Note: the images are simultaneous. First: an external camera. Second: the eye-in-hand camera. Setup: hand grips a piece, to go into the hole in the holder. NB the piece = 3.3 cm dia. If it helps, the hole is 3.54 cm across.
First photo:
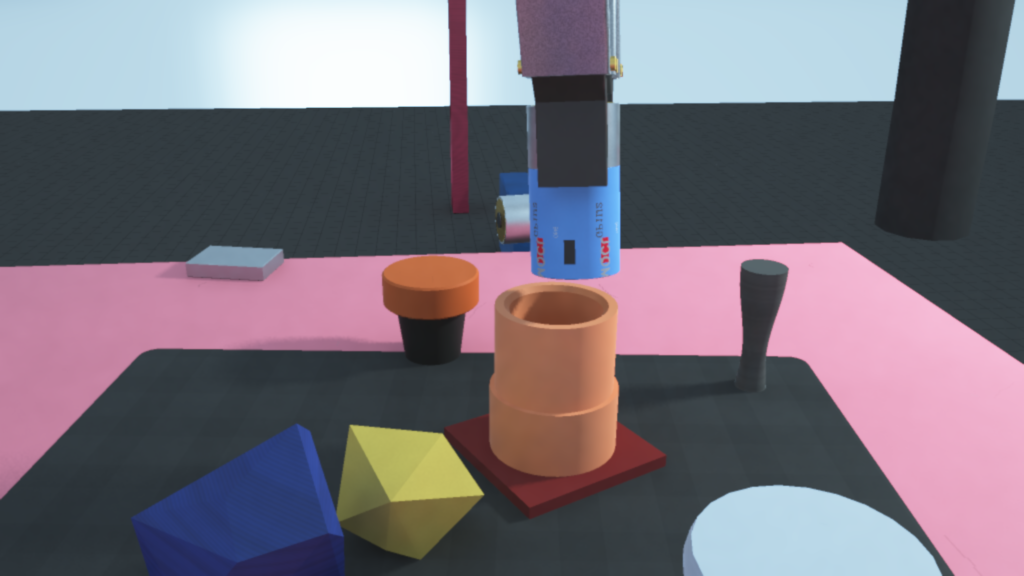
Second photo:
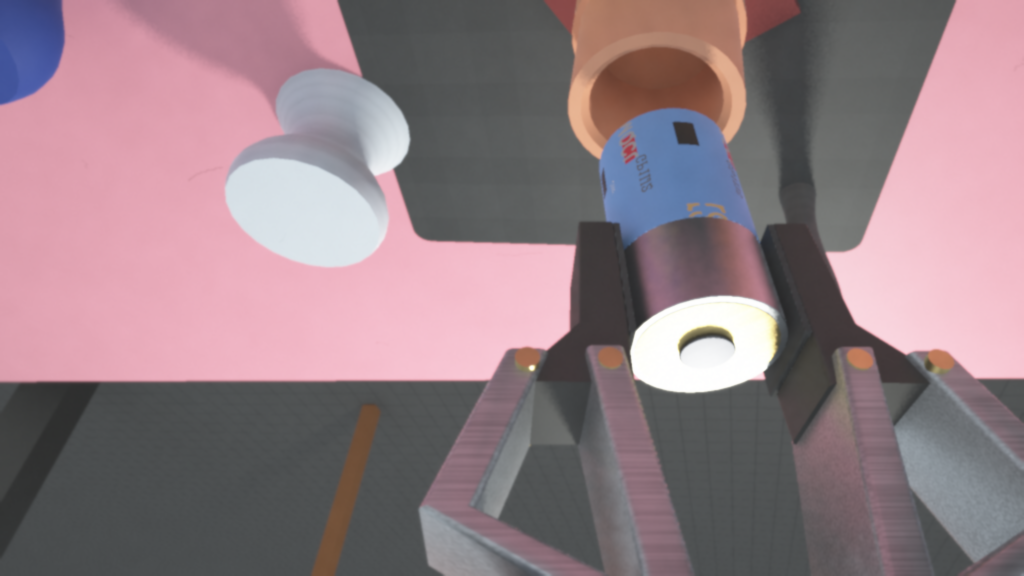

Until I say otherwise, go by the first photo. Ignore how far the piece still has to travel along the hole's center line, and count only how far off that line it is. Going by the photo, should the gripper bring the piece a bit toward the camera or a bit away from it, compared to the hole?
A bit toward the camera, 2.8 mm.

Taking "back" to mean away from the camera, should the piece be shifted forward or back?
forward

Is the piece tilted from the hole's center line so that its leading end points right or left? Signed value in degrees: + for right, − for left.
3

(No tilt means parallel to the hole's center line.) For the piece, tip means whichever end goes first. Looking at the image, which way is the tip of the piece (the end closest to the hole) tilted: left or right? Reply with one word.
right

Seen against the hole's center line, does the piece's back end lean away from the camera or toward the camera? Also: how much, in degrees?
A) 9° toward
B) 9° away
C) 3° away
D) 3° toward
B

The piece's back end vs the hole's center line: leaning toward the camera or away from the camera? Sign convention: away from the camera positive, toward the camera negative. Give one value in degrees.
9
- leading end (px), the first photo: [575, 271]
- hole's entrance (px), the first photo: [556, 303]
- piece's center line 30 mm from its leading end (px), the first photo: [574, 190]
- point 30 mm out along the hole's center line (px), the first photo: [558, 227]
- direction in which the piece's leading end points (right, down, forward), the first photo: [0.03, 0.98, 0.21]
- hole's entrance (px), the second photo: [654, 109]
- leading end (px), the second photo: [662, 160]
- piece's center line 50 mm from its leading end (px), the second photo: [696, 307]
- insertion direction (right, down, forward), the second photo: [0.14, -0.79, 0.60]
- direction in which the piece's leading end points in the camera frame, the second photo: [-0.01, -0.75, 0.66]
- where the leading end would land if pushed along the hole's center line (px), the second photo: [662, 130]
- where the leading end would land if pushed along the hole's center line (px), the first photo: [574, 301]
